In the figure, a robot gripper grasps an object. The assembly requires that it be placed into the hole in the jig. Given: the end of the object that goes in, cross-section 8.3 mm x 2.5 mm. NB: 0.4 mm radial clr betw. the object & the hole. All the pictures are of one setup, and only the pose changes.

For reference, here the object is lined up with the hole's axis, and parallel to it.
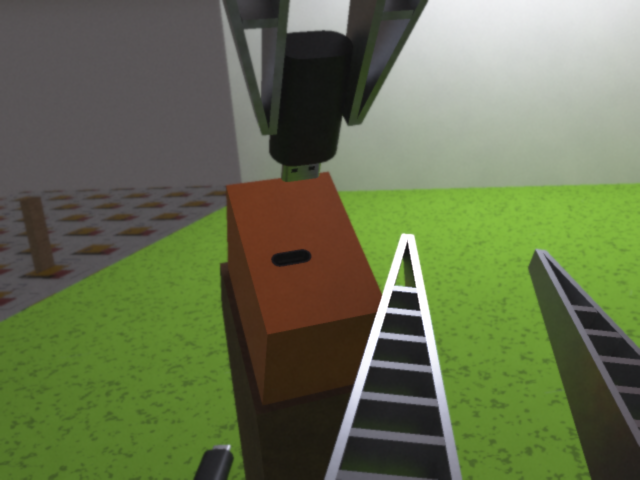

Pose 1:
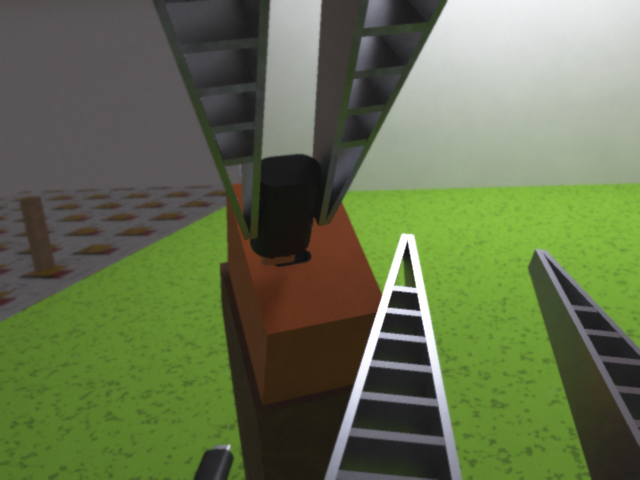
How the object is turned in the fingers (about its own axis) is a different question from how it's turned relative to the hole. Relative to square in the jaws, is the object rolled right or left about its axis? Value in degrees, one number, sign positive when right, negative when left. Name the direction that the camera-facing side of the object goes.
-4
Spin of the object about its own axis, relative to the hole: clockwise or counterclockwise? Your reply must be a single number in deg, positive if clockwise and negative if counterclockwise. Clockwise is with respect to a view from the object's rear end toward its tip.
1
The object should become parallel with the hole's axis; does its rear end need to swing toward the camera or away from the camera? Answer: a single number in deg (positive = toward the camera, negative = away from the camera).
-3
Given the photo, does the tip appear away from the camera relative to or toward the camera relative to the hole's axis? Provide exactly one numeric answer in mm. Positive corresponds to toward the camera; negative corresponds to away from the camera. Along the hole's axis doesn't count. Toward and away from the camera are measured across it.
2

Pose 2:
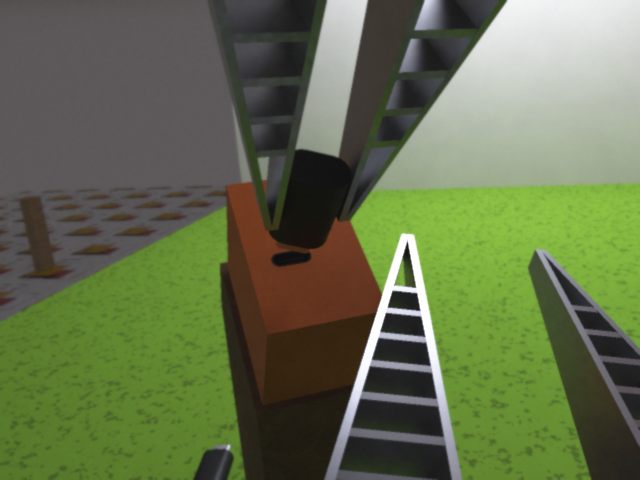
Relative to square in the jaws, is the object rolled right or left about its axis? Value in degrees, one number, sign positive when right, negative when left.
-22
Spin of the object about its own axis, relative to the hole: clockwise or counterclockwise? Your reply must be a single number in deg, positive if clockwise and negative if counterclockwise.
23
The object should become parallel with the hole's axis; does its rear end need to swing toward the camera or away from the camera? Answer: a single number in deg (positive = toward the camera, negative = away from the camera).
-10
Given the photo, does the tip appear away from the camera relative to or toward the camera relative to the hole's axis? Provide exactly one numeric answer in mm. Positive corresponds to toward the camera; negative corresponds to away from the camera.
0

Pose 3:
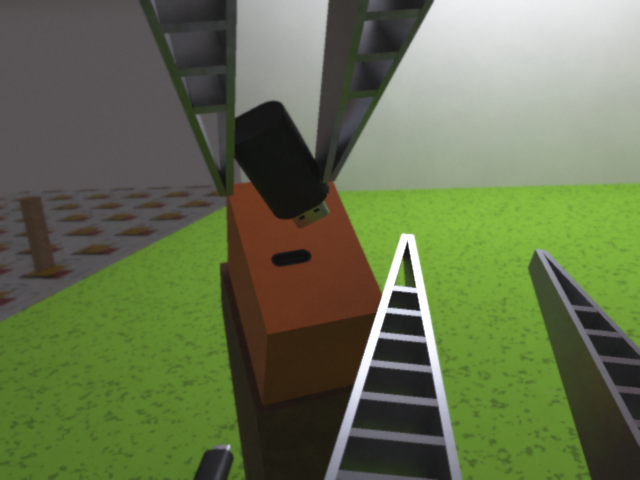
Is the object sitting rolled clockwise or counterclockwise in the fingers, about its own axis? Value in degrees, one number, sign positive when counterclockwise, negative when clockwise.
-1
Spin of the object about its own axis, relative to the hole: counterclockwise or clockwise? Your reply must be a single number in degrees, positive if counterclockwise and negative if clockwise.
0
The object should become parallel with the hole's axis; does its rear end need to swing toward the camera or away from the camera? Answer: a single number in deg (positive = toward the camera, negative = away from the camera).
-5
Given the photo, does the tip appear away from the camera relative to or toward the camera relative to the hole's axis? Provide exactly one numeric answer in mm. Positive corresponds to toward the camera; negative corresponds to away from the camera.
-2

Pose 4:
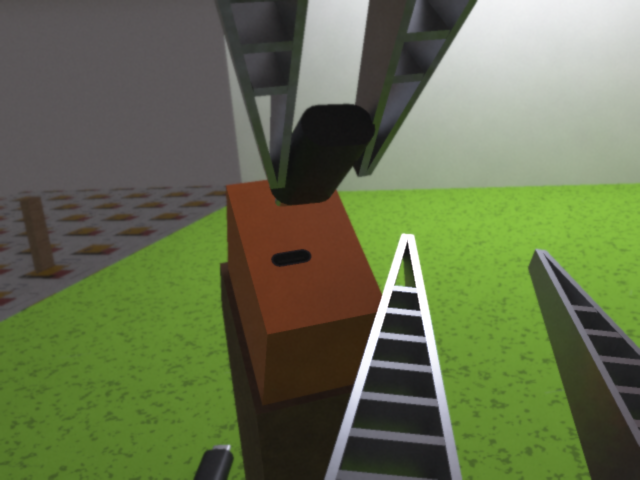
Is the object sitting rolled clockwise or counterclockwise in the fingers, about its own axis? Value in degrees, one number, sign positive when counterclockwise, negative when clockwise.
-1
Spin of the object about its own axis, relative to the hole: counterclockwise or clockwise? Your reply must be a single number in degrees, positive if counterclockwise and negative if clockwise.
0
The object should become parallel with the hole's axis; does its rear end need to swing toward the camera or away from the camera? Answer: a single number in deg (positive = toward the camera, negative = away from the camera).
-18
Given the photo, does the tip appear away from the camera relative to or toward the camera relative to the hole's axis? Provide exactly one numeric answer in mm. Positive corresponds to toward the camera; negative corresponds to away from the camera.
1

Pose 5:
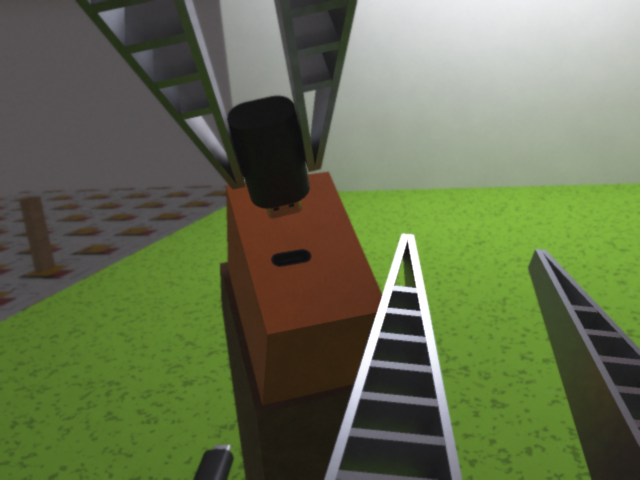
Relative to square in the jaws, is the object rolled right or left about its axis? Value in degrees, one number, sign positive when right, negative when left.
0
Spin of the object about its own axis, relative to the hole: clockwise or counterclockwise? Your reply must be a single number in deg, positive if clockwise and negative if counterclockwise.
5
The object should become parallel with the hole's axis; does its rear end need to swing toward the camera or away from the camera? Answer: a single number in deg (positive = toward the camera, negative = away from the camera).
-4
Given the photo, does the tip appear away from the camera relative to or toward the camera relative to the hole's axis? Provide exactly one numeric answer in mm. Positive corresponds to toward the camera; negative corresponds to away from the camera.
-6

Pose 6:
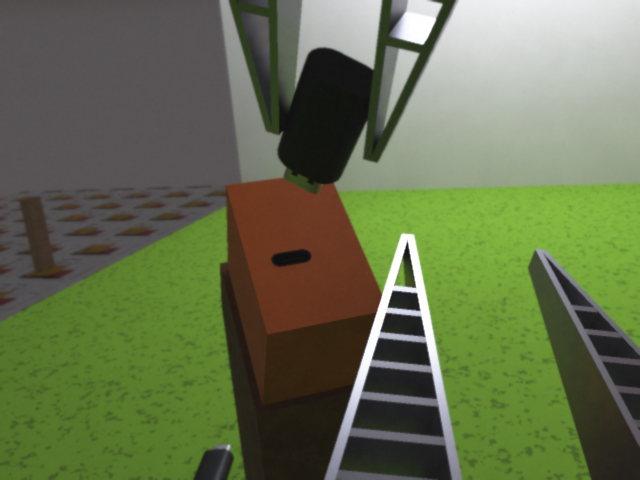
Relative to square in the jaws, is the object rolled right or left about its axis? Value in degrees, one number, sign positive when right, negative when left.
-1
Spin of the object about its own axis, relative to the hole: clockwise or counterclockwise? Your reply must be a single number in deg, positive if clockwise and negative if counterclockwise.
39
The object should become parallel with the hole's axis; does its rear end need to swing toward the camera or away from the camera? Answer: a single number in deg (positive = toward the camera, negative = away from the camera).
-7
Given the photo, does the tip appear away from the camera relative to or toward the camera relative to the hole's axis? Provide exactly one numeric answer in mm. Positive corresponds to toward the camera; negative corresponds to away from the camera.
1
